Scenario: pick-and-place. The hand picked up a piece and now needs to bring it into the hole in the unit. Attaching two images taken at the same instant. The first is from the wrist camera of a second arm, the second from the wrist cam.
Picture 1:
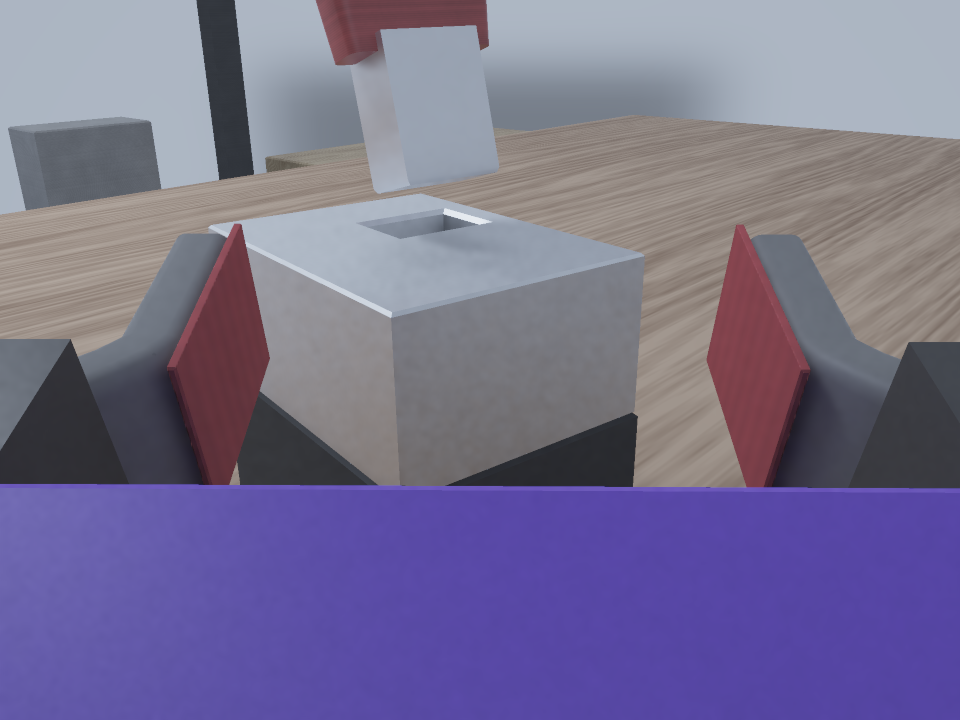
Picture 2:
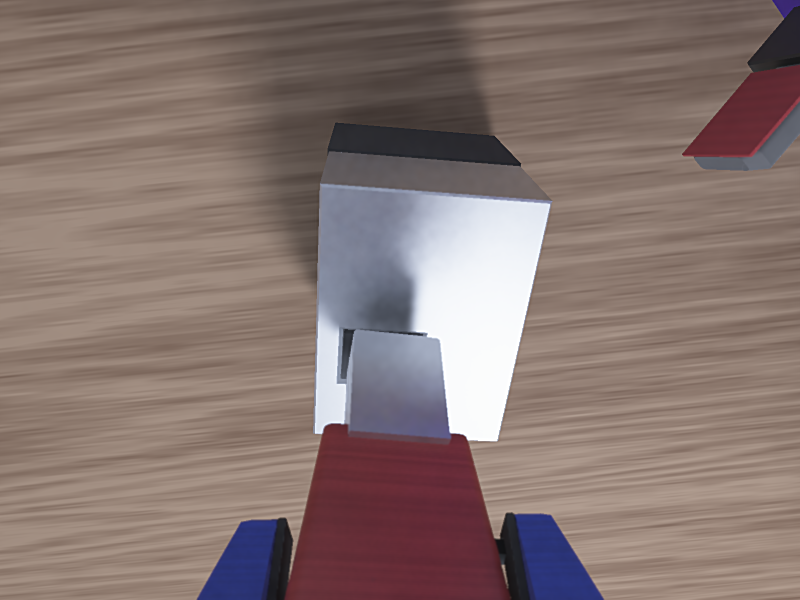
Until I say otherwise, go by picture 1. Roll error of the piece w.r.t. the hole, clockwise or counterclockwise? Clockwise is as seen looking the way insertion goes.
Clockwise

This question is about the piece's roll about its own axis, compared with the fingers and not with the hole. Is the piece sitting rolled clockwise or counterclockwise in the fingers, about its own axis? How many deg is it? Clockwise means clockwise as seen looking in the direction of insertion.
Clockwise, 10.3°

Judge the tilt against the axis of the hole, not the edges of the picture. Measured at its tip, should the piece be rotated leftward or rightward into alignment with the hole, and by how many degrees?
Leftward, 8.5°

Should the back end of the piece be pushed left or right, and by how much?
Right, 8.5°

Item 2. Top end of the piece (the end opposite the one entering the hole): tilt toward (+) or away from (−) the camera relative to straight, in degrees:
-12.5°

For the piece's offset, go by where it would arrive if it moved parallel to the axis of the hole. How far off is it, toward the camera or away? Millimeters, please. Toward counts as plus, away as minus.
+8 mm

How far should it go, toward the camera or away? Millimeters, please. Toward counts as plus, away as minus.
-8 mm

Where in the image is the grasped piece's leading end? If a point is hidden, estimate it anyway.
(436, 183)

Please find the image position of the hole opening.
(423, 222)

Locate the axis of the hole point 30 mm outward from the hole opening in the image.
(418, 68)

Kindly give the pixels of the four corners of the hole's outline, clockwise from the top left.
(361, 223), (443, 209), (486, 221), (401, 237)

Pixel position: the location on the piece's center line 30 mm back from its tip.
(408, 21)

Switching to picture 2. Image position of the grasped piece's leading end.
(392, 353)

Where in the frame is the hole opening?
(381, 358)

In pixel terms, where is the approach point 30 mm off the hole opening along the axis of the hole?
(383, 439)

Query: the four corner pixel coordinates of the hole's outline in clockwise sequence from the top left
(342, 331), (423, 335), (417, 384), (340, 380)

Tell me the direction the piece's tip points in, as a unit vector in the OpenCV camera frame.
[-0.02, -0.67, 0.74]

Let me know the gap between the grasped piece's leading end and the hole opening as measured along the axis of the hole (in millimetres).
9 mm

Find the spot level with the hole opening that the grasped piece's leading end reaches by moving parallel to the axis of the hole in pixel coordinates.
(391, 333)

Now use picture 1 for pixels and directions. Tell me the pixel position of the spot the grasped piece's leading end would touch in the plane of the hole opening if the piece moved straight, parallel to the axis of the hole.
(438, 230)

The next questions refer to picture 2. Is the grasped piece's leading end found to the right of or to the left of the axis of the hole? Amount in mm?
Right, 3 mm

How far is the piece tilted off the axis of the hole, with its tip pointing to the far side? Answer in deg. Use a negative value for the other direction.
-15.0
